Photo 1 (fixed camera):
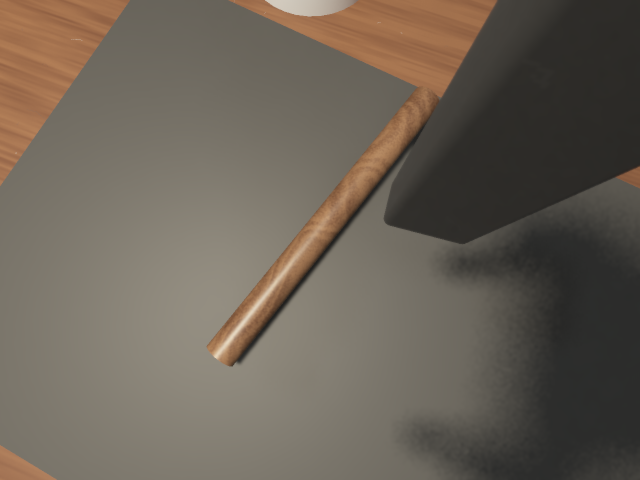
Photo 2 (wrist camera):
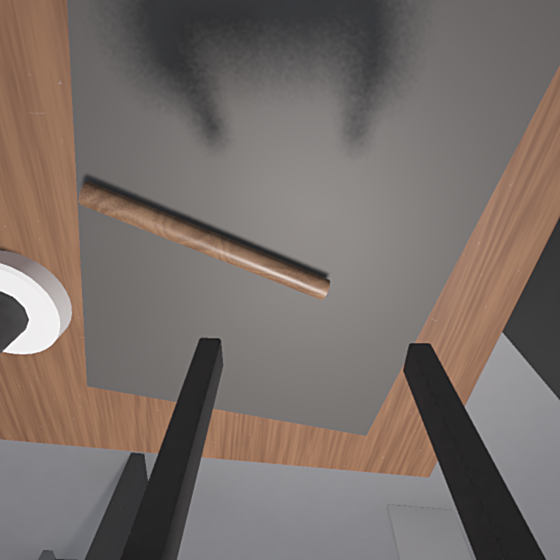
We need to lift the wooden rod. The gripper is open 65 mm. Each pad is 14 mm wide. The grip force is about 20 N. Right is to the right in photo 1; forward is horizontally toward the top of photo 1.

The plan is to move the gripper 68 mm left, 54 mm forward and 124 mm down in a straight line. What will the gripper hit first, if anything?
Nothing
